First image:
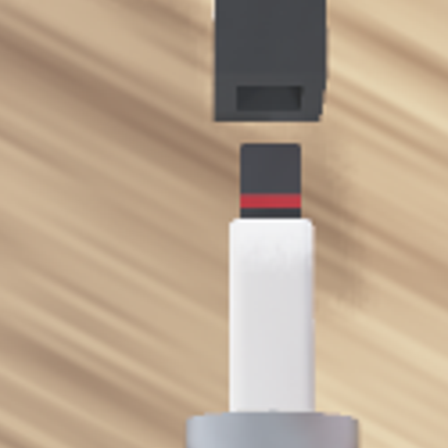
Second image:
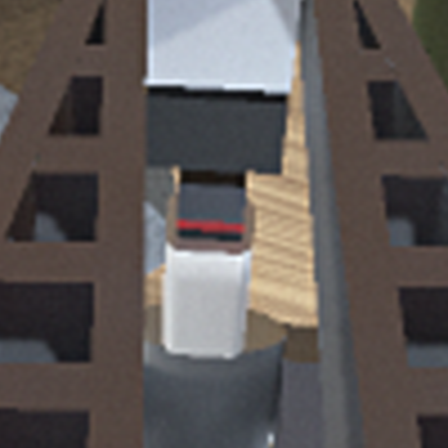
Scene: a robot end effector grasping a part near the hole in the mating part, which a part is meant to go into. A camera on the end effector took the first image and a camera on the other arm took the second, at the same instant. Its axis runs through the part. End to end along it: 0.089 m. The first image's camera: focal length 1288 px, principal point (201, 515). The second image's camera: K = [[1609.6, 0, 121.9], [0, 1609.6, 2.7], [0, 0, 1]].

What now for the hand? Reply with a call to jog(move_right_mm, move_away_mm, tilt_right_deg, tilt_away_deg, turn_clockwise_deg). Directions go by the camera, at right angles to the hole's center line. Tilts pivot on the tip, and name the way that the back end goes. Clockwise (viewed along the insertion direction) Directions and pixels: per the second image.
jog(0.0, 0.0, 0, 0, 0)
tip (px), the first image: (269, 153)
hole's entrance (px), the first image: (269, 98)
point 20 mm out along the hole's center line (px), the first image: (270, 286)
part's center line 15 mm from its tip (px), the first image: (271, 296)
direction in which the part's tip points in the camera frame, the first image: [0.00, -0.97, 0.24]
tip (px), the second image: (213, 168)
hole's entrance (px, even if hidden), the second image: (215, 127)
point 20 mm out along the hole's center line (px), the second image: (208, 255)
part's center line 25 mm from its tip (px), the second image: (205, 315)
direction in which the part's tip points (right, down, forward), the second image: [-0.01, -0.65, -0.76]
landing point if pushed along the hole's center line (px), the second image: (215, 127)
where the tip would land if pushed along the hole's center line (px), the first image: (269, 98)
